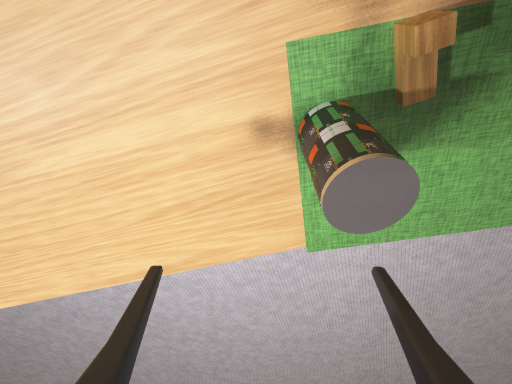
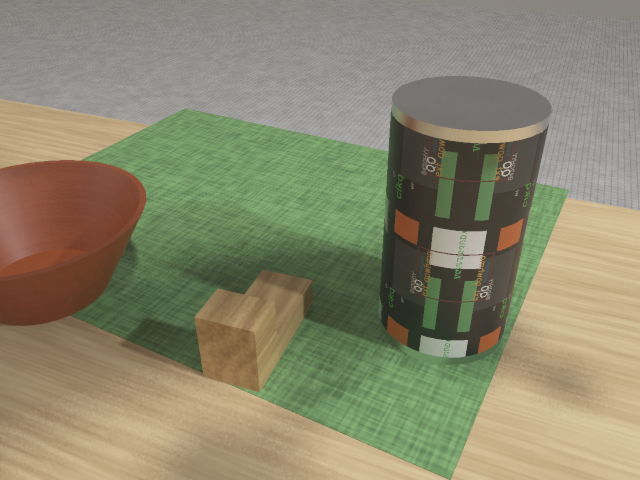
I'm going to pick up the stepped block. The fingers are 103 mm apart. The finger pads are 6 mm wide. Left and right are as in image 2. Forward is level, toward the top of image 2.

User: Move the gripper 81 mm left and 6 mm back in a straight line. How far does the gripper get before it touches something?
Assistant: All the way
